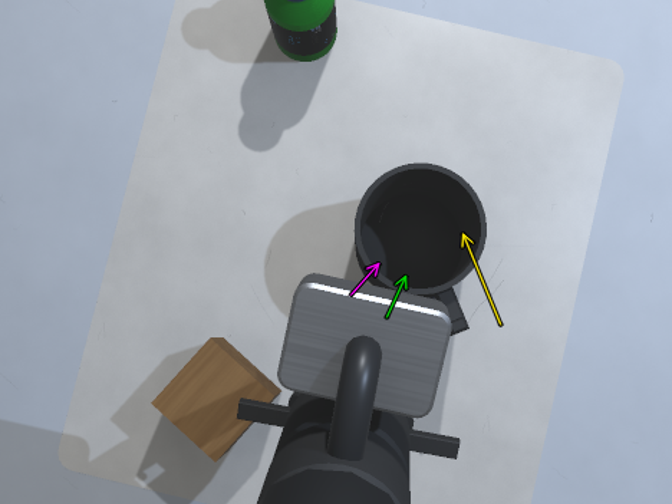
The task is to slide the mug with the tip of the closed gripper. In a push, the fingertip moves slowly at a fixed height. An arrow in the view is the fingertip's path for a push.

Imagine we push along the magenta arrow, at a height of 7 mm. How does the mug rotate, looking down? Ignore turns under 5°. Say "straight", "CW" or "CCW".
CW
